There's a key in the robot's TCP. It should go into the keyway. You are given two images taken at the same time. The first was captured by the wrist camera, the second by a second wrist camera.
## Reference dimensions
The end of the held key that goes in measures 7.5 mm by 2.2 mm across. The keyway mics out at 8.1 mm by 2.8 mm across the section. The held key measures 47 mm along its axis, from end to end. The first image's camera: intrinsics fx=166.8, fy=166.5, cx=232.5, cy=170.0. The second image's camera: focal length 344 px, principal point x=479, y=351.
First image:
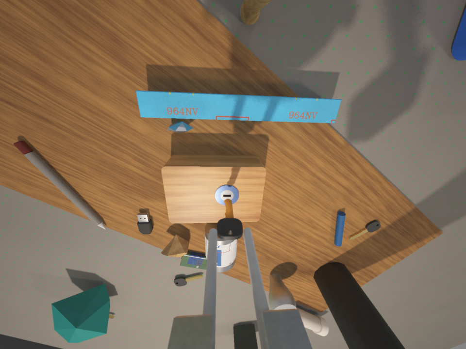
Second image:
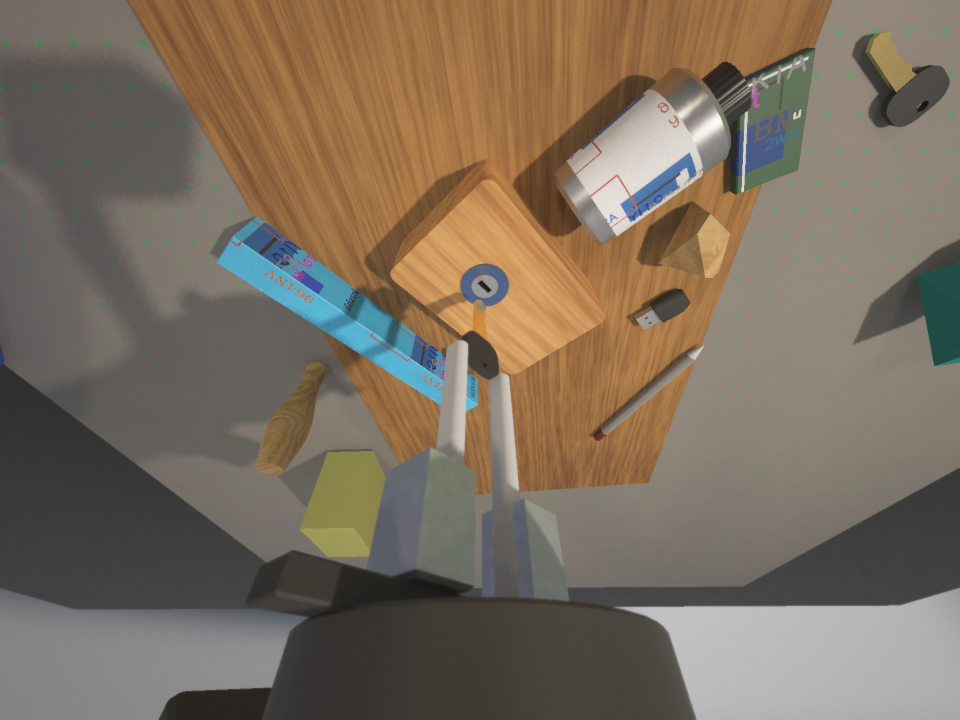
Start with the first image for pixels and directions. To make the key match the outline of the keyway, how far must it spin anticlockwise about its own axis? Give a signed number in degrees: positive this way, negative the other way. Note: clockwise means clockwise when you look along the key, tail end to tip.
0

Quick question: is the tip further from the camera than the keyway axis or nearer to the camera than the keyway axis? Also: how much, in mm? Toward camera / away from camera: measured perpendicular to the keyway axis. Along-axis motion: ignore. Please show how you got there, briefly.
The first image: tip at x=227, y=199, keyway at x=227, y=195
The second image: tip at x=480, y=302, keyway at x=484, y=286
Let g be the gap along the axis, d the offset away from the first image's camera, and s the offset to the right in the first image
s ≈ 0.4 mm
In the first image it looks 3.8 mm out along the axis: 0.55 g + 0.83 d = 3.8
In the second image it looks 7.6 mm out along the axis: 0.53 g - 0.61 d - 0.59 s = 7.6
Solving: g = 11.4 mm, d = -3.0 mm
So: 3.0 mm nearer

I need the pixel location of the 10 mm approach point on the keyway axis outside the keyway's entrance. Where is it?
x=227, y=201

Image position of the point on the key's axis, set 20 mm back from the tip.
x=228, y=213

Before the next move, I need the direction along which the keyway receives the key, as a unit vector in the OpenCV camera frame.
[-0.07, -0.42, 0.91]

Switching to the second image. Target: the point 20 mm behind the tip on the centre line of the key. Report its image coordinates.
x=480, y=328

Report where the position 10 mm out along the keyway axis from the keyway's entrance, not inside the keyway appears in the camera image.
x=485, y=297

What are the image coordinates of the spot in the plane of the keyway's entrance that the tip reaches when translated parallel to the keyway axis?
x=480, y=289

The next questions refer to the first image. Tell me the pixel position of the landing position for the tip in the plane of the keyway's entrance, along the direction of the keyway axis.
x=227, y=193

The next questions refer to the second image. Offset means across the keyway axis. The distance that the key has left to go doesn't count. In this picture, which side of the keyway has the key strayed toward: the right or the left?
It has strayed toward the left.
